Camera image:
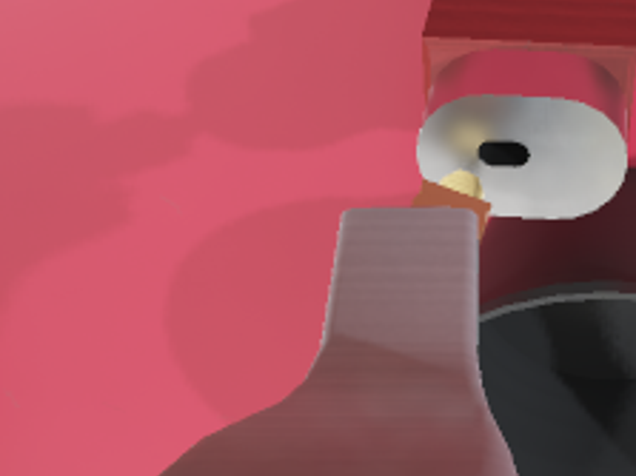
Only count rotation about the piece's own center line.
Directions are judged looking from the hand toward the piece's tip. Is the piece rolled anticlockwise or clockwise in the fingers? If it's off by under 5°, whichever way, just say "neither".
clockwise
